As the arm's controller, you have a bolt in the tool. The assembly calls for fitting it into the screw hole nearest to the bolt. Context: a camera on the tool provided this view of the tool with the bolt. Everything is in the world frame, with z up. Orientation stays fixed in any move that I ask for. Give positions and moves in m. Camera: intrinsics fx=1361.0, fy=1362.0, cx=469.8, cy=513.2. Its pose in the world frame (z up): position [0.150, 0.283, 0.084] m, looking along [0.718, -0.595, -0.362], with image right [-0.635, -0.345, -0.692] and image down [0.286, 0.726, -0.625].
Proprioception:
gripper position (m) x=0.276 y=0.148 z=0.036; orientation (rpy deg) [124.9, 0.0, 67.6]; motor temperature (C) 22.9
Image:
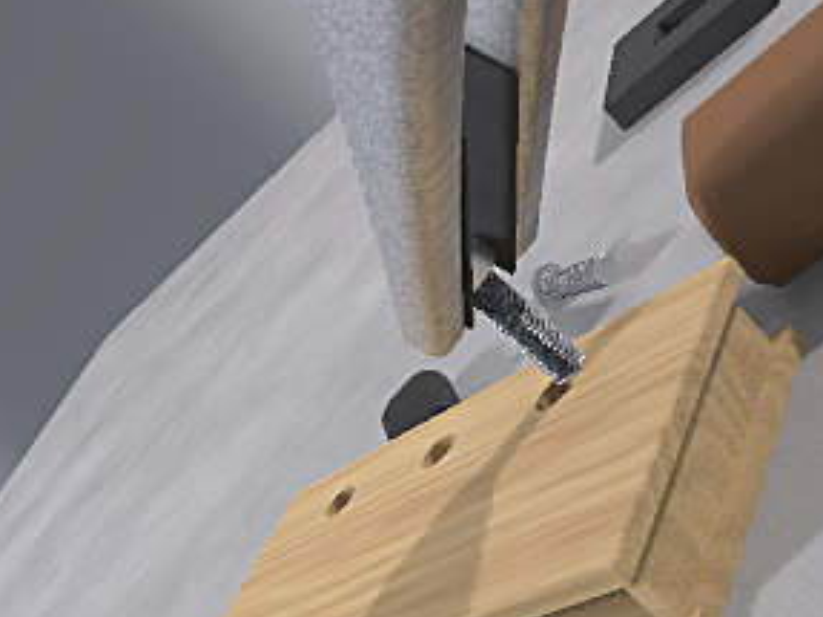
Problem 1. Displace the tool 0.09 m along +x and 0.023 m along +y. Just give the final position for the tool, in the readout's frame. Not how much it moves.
x=0.366 y=0.171 z=0.036
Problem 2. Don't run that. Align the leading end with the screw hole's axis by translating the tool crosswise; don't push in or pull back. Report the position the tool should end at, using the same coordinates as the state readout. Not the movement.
x=0.278 y=0.151 z=0.036
